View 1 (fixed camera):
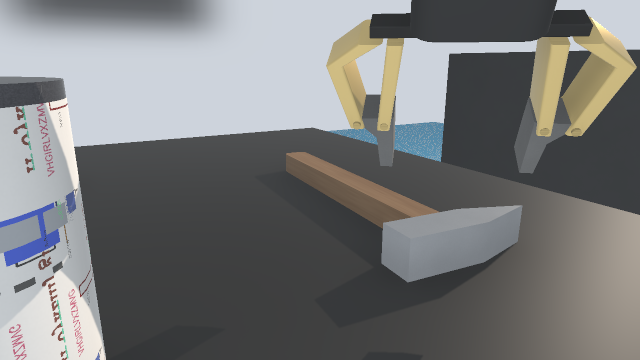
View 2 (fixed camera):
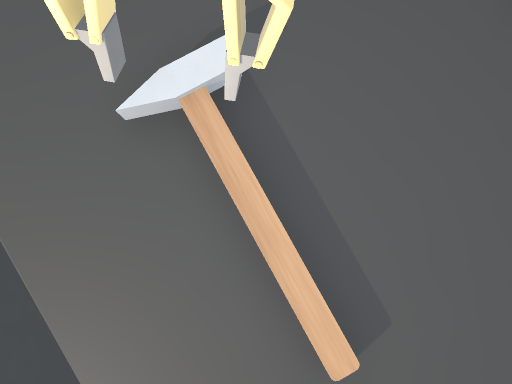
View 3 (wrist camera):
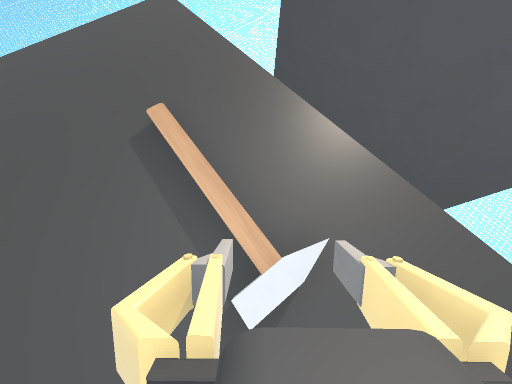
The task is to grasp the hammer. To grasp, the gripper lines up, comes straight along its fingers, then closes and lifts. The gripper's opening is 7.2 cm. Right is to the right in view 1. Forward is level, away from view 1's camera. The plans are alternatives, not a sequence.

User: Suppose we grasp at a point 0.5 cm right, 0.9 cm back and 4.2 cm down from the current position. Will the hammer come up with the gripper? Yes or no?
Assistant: No

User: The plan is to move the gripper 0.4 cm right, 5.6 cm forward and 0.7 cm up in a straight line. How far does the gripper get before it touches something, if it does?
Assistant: All the way

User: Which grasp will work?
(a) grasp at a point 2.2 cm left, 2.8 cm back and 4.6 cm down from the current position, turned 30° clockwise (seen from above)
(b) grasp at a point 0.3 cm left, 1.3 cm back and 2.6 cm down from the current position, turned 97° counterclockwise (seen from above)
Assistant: (a)
